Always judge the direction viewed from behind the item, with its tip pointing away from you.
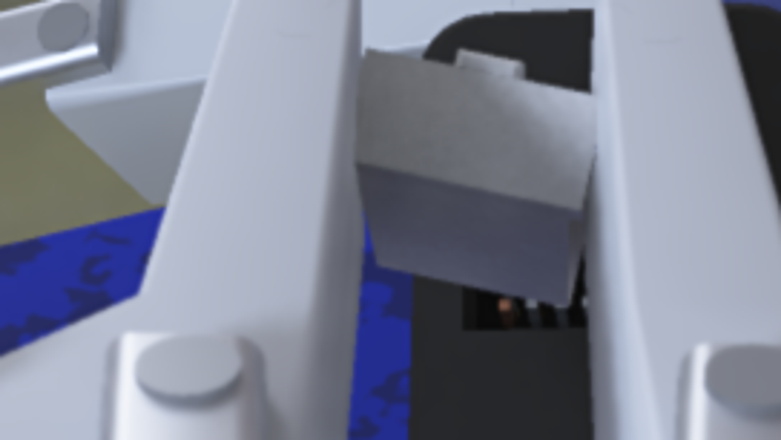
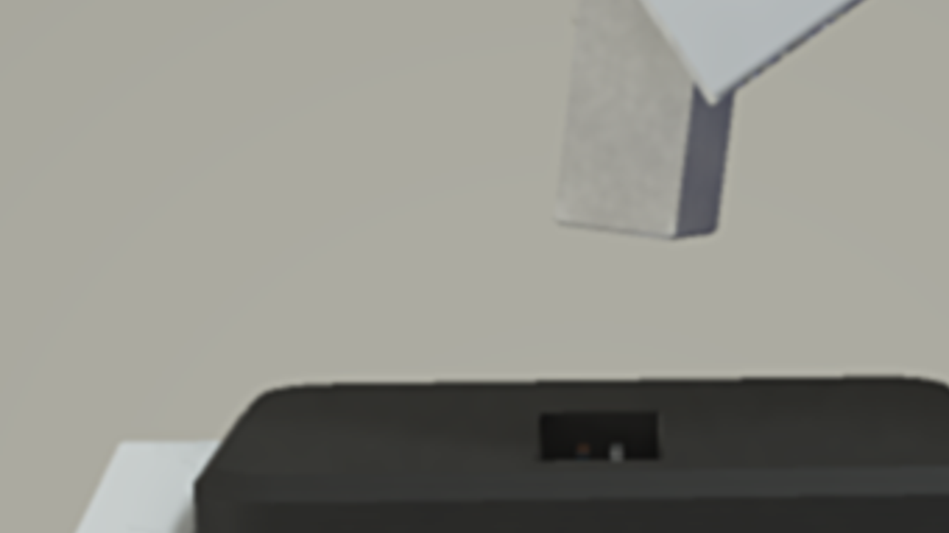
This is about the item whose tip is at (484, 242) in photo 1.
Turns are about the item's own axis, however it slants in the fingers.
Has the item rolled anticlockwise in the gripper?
no
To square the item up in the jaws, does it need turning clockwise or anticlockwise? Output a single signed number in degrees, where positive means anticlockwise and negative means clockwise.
12
